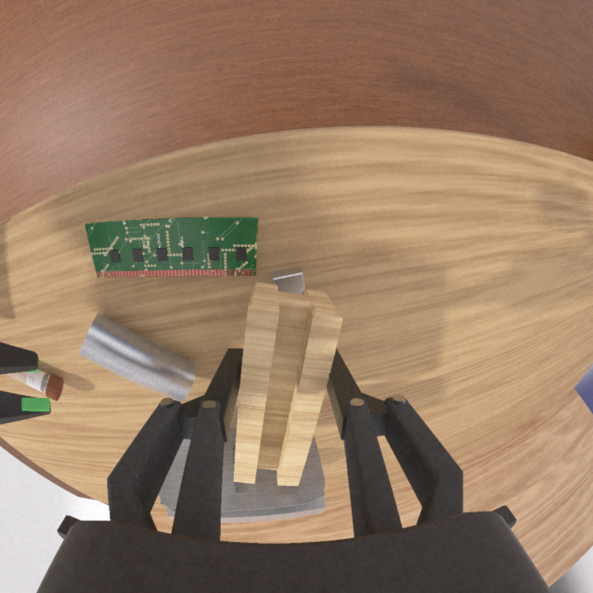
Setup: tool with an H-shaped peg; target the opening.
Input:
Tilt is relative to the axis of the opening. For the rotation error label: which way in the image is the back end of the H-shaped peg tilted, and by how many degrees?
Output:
Right, 11°

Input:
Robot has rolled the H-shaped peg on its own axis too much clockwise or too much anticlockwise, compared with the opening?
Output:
clockwise

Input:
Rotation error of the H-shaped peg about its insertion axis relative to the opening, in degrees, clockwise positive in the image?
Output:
+7

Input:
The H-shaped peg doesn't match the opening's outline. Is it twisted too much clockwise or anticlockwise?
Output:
clockwise

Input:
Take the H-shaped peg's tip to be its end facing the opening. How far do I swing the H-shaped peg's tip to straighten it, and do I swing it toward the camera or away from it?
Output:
18°, away from the camera

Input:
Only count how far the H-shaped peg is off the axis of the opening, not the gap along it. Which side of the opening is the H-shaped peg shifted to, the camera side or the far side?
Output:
The camera side, 4.3 mm.

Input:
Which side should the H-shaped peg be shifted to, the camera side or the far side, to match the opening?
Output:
The far side, 4.3 mm.

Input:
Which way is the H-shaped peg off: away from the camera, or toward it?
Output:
toward

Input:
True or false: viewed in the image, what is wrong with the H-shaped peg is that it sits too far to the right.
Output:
True
